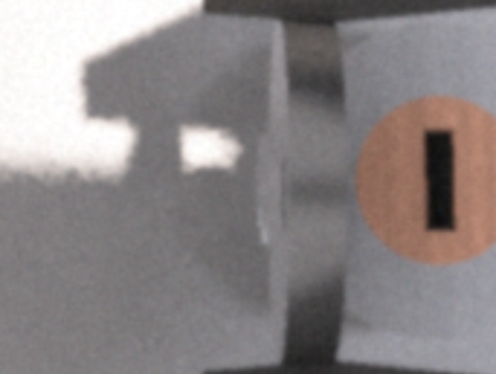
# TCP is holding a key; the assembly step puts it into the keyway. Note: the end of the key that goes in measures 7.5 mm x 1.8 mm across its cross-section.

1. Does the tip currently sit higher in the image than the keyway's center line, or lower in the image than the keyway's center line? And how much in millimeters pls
Lower, 1 mm
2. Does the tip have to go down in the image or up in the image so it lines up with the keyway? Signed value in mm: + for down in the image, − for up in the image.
-1
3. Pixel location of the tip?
(269, 190)
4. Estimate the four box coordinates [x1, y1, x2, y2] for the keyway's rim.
[423, 128, 456, 232]
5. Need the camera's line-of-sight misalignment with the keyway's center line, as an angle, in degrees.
9°
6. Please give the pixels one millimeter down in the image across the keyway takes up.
12.6
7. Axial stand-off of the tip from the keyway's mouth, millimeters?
Can't tell exactly when looking along the axis: roughly 0 to 15 mm. A side view would settle it.
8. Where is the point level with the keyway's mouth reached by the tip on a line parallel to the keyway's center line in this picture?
(262, 189)
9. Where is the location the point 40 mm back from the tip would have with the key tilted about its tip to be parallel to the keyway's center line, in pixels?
(312, 192)
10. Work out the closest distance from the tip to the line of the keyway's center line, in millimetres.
14 mm
